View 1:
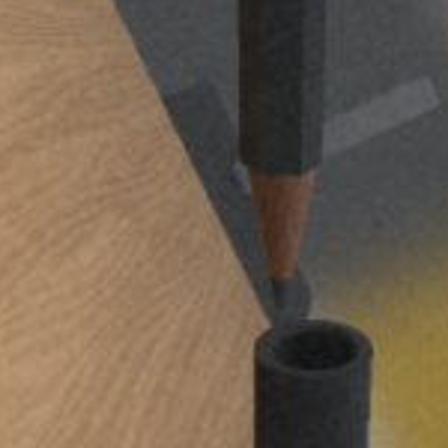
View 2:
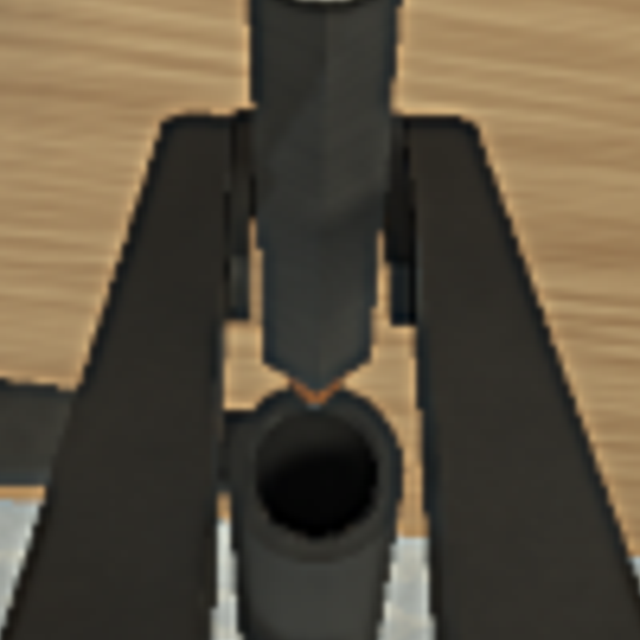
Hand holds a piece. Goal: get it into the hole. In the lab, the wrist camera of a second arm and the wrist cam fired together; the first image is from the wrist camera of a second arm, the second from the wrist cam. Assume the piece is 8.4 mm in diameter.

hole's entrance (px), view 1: x=313, y=347
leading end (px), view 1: x=280, y=309
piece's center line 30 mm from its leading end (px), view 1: x=281, y=32
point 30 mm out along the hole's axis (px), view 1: x=318, y=80
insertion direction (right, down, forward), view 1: [-0.01, 0.88, 0.47]
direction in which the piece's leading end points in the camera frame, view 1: [-0.01, 0.88, 0.48]
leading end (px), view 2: x=314, y=402
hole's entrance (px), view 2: x=315, y=470
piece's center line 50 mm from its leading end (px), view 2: x=319, y=145
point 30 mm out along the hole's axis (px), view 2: x=319, y=345
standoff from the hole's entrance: 0.0047 m
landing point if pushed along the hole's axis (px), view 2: x=313, y=420
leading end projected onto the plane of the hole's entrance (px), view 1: x=280, y=346

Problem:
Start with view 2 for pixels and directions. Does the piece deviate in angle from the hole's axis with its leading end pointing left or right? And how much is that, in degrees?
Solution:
right, 0.2 degrees

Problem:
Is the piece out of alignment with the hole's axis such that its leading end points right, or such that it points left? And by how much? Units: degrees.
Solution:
right, 0.2 degrees

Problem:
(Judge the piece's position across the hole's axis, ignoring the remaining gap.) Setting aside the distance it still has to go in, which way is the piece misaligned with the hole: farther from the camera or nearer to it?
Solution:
Farther

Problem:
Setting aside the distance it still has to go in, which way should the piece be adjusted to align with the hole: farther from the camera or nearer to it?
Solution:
Nearer
